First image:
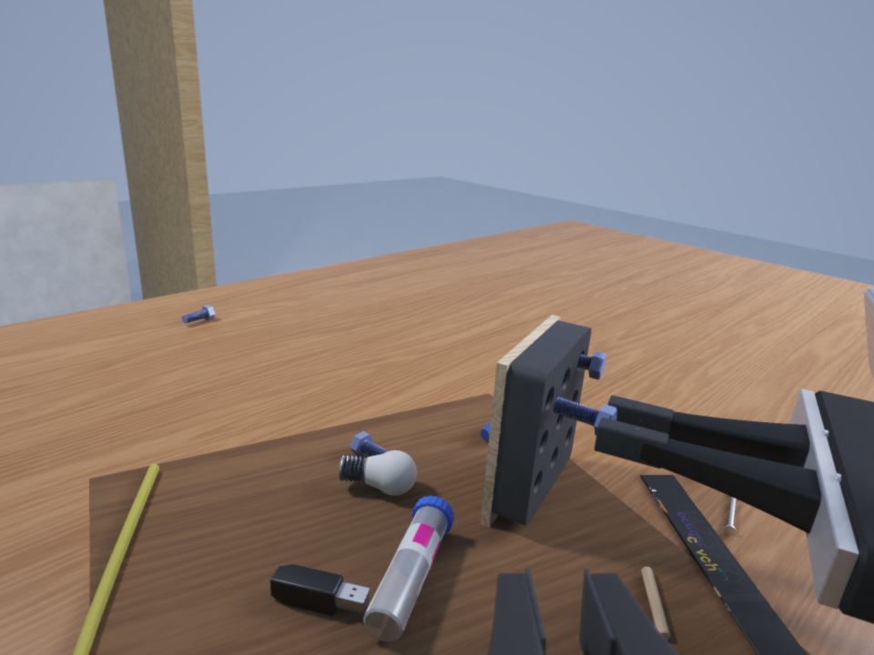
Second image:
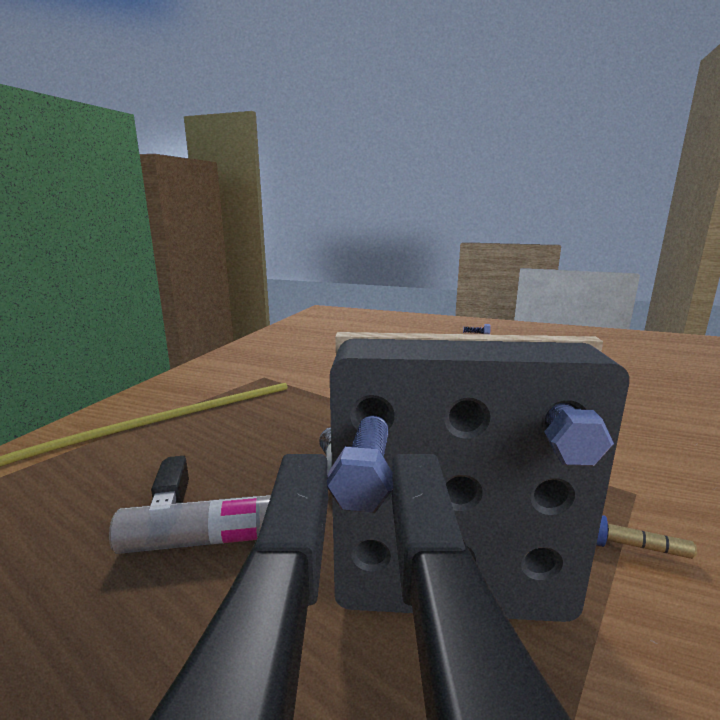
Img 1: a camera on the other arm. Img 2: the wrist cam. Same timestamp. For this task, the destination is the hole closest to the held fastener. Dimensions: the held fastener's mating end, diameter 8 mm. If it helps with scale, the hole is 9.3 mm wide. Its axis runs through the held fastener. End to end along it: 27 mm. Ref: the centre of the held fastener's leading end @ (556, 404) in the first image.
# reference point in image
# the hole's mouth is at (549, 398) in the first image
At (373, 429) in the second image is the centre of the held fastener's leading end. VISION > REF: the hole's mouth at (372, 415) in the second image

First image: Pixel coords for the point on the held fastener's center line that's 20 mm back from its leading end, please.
(598, 418)
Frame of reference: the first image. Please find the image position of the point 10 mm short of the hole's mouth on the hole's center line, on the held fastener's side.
(570, 404)
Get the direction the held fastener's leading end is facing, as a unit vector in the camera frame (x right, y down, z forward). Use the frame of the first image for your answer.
[-0.83, -0.25, 0.50]
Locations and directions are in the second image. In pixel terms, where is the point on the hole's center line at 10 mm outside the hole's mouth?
(370, 433)
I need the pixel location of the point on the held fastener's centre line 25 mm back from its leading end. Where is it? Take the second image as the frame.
(358, 484)
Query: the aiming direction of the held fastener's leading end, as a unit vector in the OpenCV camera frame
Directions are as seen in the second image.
[0.15, -0.32, 0.94]
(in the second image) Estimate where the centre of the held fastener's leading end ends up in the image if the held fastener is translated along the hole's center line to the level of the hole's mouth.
(374, 423)
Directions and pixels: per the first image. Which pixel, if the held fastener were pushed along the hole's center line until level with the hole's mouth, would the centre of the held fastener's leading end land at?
(549, 402)
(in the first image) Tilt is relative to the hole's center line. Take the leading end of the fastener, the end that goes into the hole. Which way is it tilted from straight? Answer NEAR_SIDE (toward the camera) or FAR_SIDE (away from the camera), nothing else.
FAR_SIDE
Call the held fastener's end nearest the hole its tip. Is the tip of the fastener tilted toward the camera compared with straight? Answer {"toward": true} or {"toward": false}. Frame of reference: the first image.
{"toward": false}
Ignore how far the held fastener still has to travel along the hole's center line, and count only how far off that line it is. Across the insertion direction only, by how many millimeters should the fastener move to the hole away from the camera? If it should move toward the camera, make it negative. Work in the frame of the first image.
-1.5 mm
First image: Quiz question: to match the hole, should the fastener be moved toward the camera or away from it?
Toward it
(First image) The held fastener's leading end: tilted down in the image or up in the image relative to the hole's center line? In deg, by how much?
Up, 2°
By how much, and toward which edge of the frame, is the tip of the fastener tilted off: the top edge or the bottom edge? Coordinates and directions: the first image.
2° toward the top edge
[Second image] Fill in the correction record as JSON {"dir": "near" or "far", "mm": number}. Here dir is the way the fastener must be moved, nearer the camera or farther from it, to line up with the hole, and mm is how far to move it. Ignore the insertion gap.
{"dir": "near", "mm": 2.3}
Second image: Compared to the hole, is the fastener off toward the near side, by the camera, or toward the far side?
Toward the far side, 2.3 mm.
